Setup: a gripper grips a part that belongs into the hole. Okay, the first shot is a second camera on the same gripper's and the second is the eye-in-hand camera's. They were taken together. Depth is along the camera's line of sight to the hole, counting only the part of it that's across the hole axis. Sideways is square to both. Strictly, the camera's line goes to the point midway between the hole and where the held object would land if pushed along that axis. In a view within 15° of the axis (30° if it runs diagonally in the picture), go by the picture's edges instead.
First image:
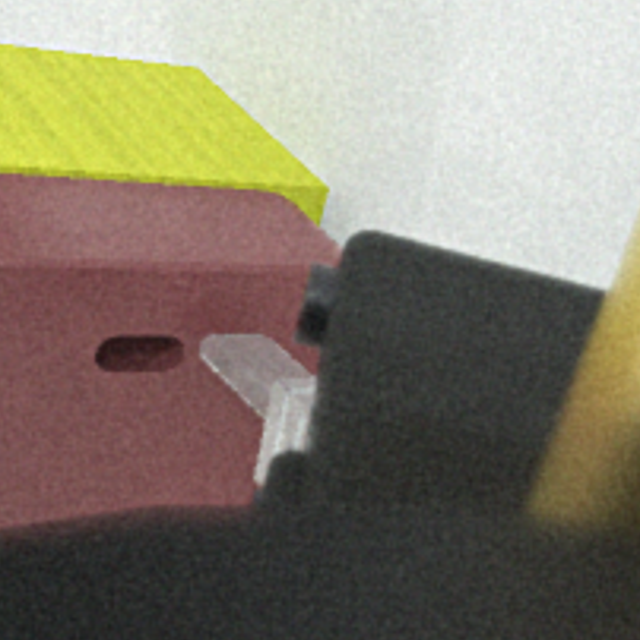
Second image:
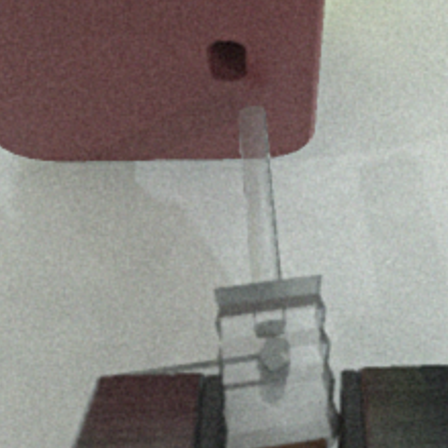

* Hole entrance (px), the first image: (140, 354)
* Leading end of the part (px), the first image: (235, 347)
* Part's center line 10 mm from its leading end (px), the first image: (280, 388)
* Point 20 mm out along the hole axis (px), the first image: (219, 465)
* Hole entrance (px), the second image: (227, 61)
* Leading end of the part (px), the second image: (251, 120)
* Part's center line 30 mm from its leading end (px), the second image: (279, 422)
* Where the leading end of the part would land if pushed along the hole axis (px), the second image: (252, 96)
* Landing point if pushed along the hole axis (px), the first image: (223, 332)
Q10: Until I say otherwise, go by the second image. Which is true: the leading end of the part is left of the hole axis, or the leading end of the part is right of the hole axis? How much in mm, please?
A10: Right, 2.9 mm
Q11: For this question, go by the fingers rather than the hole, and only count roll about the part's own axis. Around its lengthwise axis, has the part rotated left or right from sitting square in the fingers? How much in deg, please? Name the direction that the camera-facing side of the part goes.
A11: Right, 1°
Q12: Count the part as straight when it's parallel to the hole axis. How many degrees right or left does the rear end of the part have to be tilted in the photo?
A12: 6° left.
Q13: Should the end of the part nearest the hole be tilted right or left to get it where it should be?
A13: right
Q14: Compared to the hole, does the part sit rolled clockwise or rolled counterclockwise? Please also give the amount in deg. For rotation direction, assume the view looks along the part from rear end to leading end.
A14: Clockwise, 1°
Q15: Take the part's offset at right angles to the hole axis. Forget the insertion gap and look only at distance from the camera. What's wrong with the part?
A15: Too far from the camera.
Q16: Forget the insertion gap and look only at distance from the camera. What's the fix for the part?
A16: Move it toward the camera.
